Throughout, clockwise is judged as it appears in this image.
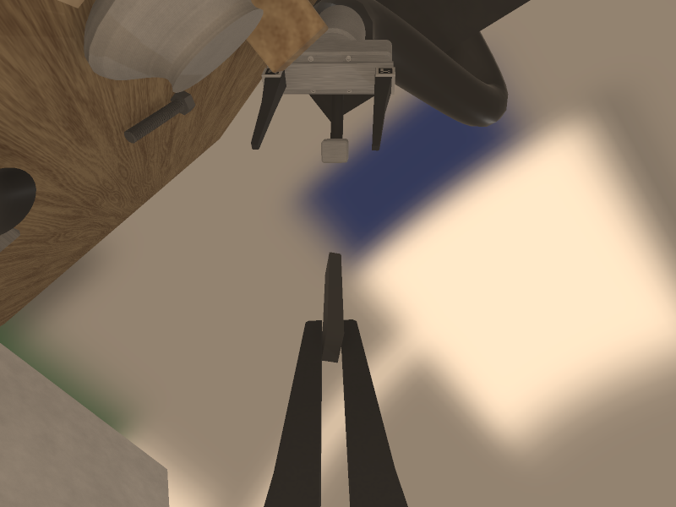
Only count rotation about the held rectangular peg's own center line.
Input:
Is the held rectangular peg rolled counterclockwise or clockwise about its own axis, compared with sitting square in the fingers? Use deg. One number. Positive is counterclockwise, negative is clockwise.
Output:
-11
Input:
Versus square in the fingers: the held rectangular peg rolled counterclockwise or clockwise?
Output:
clockwise
